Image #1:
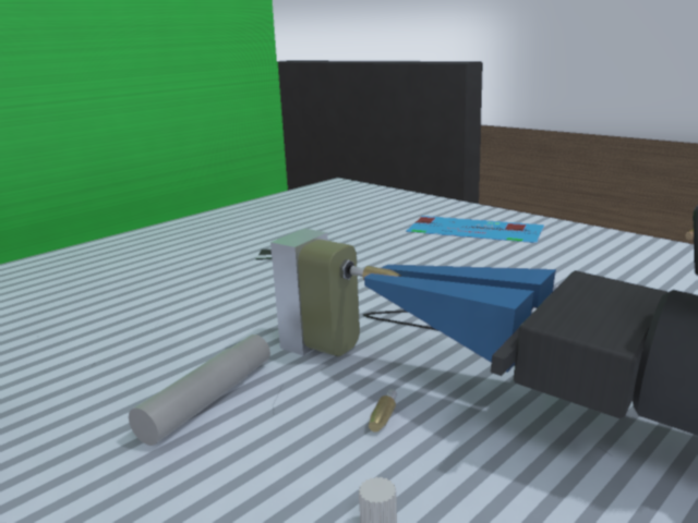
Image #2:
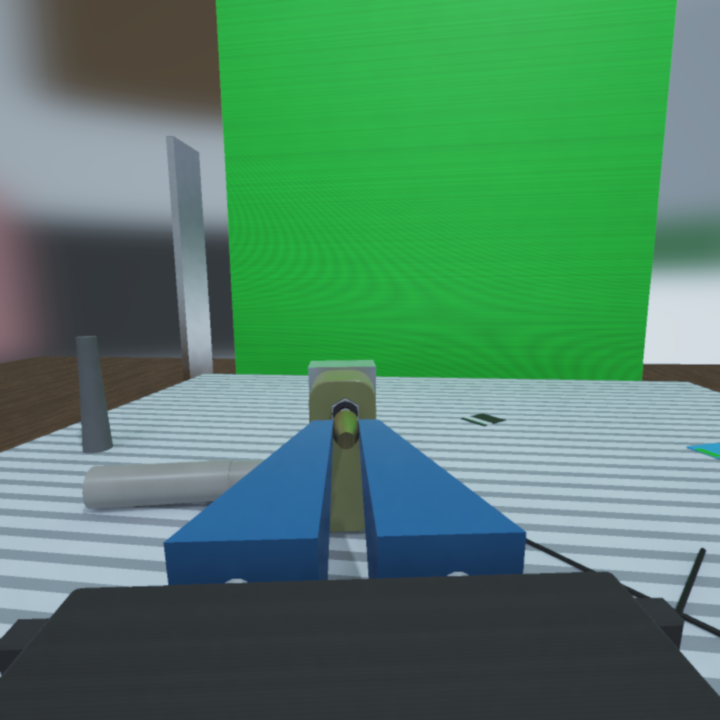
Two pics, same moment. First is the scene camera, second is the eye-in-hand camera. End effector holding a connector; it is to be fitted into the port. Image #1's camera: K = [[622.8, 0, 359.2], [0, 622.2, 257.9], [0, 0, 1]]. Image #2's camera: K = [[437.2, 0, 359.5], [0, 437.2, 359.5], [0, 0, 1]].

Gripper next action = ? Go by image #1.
It's lined up and straight, so push it straight in.
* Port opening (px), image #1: [349, 269]
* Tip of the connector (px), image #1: [351, 270]
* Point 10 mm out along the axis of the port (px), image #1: [362, 272]
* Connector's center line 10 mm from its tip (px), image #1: [365, 273]
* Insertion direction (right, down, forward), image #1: [-0.83, -0.17, 0.54]
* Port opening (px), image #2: [345, 413]
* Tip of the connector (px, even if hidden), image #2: [345, 414]
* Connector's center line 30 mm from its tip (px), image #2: [346, 437]
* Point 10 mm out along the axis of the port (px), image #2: [345, 420]
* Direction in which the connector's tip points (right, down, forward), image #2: [-0.04, -0.16, 0.99]
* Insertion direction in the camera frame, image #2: [-0.04, -0.16, 0.99]
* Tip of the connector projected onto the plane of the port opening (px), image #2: [345, 413]
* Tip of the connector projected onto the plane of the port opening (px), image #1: [349, 269]
